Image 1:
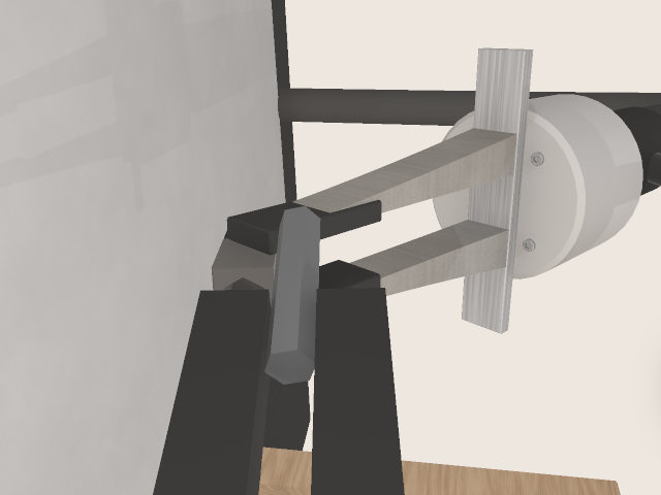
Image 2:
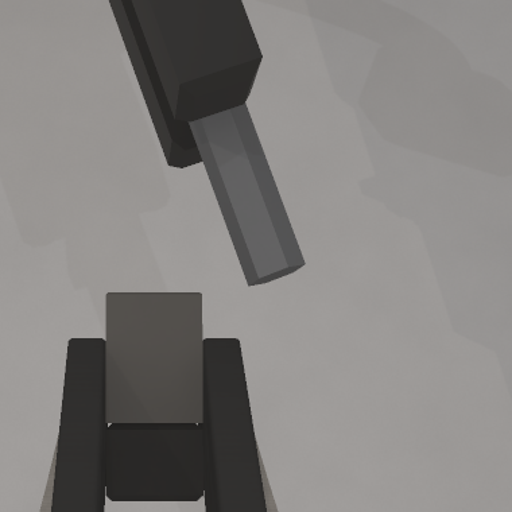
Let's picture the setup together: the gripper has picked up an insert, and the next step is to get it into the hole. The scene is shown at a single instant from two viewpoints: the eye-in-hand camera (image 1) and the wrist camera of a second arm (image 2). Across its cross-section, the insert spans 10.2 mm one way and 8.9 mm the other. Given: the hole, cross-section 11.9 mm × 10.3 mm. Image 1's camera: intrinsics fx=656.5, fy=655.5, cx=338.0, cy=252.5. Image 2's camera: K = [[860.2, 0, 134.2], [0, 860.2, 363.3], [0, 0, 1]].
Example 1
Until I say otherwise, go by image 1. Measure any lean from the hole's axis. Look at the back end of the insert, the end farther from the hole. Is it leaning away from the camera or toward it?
Away

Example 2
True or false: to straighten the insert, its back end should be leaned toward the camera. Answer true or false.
true

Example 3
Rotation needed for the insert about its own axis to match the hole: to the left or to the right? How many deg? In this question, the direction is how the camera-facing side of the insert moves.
17 degrees left

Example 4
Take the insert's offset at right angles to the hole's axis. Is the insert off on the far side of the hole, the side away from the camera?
No

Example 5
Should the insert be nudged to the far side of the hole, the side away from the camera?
Yes

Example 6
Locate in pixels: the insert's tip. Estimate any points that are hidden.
(299, 222)

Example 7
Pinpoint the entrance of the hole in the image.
(244, 298)

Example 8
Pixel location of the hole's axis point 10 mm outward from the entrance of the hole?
(239, 315)

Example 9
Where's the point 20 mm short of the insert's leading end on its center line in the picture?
(296, 277)

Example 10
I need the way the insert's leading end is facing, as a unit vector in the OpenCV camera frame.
[-0.01, -0.63, 0.78]

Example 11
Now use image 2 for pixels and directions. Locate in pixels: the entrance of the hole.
(153, 298)

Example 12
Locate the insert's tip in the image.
(276, 275)

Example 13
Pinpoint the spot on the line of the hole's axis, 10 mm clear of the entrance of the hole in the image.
(153, 245)

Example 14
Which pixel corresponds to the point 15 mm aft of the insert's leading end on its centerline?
(246, 193)

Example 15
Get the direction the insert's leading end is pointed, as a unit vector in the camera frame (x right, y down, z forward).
[0.33, 0.94, -0.09]

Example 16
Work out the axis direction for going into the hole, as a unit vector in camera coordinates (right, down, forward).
[0.00, 1.00, -0.07]

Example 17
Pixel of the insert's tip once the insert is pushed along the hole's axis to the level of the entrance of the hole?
(276, 285)

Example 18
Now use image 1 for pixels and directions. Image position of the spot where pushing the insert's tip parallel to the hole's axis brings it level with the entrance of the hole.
(300, 220)
